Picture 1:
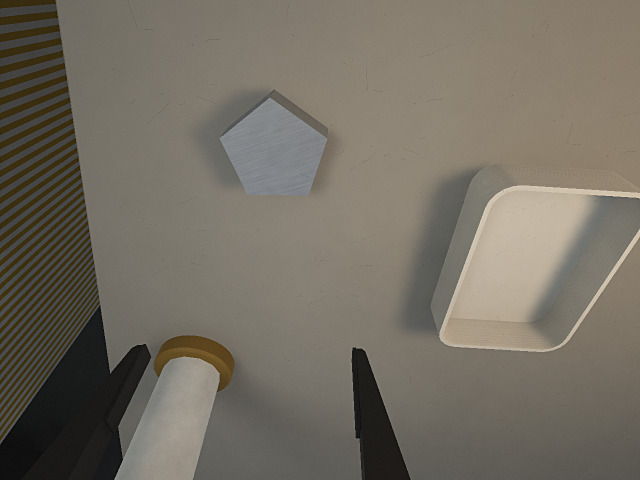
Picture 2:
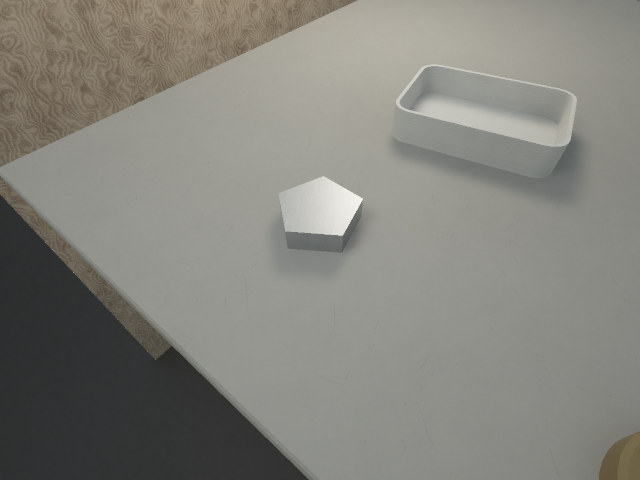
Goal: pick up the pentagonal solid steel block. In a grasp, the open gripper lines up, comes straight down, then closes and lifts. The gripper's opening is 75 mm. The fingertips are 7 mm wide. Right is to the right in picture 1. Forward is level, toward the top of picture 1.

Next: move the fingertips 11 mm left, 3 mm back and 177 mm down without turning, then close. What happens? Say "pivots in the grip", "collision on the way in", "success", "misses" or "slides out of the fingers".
success
